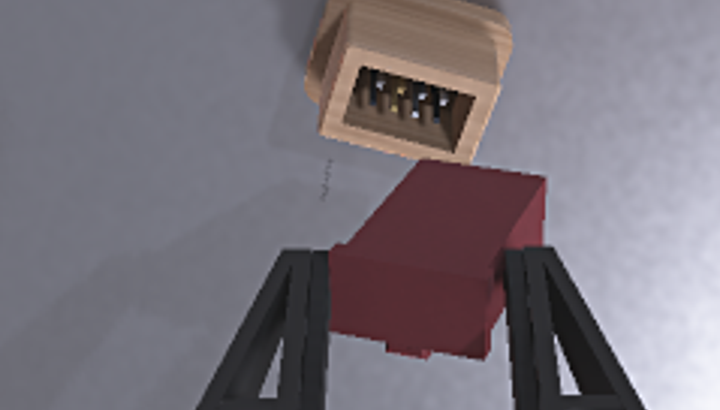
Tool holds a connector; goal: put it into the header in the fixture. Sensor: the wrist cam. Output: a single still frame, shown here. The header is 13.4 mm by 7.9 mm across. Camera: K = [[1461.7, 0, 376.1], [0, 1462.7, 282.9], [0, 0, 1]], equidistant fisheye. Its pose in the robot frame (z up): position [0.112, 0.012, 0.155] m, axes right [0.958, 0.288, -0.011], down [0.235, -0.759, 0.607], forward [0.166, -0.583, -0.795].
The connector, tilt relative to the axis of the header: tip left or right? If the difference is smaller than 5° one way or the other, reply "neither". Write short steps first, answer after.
Tip at (483, 200)
20 mm back along its center line: (418, 288)
If it were straight, that would be at (493, 325)
The difference has a component of 73.2 px left
At about 11.23 px/mm, that's 73.2 / 11.23 = 6.5 mm
Its back end leans asin(6.5 / 20) = 19° that way, so its tip points right
=> Right
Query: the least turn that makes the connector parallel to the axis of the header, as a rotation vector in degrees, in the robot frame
[3, 22, 0]
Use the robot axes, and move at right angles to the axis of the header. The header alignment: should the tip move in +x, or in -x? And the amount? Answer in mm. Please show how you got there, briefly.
Move right ≈ -7.4 mm, along [0.94, 0.35, 0.00]
Move away from the camera ≈ 0.4 mm, along [0.35, -0.94, 0.00]
x: -7.4 × 0.94 + 0.4 × 0.35 = -6.8 mm
=> -x, 6.8 mm
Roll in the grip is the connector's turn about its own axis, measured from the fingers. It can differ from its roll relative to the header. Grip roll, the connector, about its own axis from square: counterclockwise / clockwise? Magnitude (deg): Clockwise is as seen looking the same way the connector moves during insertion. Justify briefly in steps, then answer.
Across its tip, its midline runs from (421, 190) to (545, 210)
Square in the fingers, that would run from (421, 192) to (545, 208)
So it's rolled about 2° clockwise
=> Clockwise, 2°
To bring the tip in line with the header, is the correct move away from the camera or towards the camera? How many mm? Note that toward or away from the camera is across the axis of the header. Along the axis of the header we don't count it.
Away, 0.4 mm
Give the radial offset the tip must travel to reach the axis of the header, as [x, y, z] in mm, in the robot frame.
[-6.8, -3.0, 0.0]
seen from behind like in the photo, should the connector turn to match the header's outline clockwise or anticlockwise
clockwise
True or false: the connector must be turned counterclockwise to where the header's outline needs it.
False
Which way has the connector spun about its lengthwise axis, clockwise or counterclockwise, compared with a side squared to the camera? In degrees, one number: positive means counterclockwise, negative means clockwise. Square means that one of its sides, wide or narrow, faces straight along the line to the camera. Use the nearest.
30
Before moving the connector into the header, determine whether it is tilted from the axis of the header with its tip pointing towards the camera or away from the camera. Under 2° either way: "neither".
Away
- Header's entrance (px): (408, 110)
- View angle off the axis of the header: 31°
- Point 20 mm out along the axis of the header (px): (409, 211)
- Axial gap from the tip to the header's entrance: 19.1 mm
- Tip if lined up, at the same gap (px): (409, 206)
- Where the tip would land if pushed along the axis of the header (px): (474, 103)
